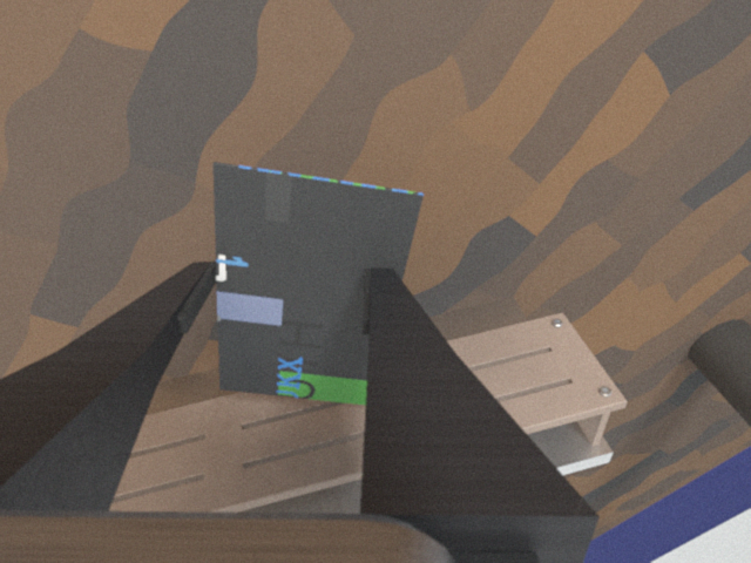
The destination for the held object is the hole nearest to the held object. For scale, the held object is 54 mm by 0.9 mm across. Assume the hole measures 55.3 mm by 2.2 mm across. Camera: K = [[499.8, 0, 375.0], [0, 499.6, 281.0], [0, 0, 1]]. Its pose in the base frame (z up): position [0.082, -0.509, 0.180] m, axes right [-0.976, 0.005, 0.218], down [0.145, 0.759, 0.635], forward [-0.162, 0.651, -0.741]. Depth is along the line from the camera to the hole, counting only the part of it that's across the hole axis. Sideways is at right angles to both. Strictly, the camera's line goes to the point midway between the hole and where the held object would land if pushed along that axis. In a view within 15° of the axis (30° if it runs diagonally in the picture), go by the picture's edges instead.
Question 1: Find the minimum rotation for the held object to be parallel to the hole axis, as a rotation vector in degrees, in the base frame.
[-2, 0, 16]
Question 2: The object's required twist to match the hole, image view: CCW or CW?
CCW
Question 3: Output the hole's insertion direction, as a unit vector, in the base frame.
[-0.11, 0.99, 0.00]
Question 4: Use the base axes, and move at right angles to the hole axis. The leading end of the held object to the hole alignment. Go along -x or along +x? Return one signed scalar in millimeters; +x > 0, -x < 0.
-3.9
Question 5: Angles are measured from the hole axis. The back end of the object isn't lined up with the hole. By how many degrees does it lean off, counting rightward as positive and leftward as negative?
+17°
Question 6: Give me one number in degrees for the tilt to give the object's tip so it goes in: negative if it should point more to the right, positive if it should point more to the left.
-17°
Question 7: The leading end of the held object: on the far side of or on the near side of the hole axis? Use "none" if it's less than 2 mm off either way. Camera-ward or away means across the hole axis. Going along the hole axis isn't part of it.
Near side
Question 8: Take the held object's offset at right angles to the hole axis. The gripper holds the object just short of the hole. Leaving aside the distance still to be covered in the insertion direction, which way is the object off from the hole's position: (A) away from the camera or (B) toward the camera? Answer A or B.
B
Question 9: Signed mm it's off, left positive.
4.5 mm
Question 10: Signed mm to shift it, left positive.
-4.5 mm
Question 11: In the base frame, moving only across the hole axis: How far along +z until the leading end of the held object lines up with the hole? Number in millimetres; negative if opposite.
-3.7
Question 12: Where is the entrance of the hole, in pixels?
[313, 408]
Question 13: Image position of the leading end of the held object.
[296, 397]
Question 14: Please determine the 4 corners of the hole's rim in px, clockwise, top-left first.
[242, 424], [382, 388], [383, 393], [242, 429]
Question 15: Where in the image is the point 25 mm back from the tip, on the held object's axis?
[302, 347]
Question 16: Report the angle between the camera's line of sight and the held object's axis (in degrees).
40
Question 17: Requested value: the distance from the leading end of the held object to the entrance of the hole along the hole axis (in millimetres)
14.3
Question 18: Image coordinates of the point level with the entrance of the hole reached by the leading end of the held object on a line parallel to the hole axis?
[304, 419]
